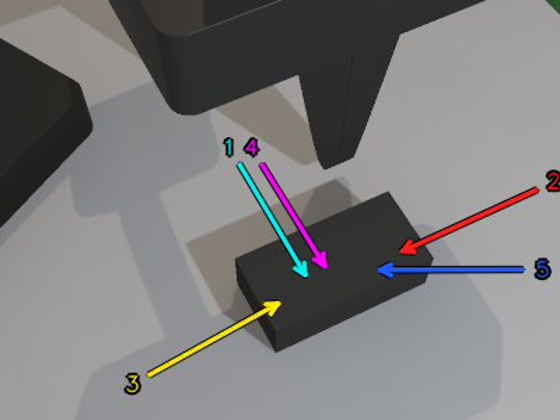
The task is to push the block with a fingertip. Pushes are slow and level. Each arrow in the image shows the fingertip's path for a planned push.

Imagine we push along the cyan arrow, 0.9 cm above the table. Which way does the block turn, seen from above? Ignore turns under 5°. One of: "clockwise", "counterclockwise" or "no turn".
counterclockwise
